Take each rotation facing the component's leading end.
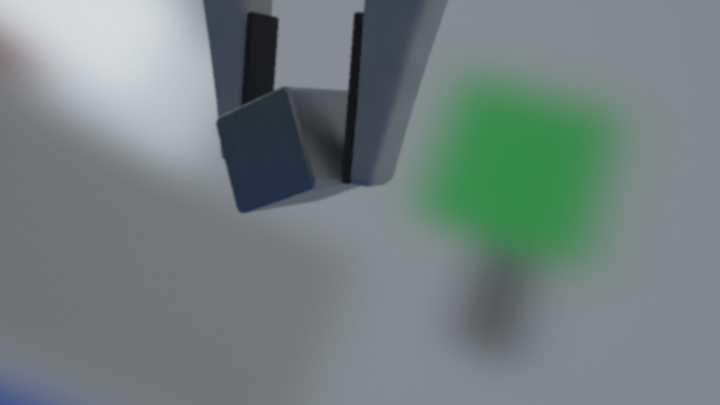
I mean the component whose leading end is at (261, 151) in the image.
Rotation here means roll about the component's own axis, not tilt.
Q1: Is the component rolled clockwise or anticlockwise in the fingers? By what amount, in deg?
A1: 24° anticlockwise
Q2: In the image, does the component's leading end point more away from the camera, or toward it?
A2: Toward
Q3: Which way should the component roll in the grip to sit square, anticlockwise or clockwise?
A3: Clockwise
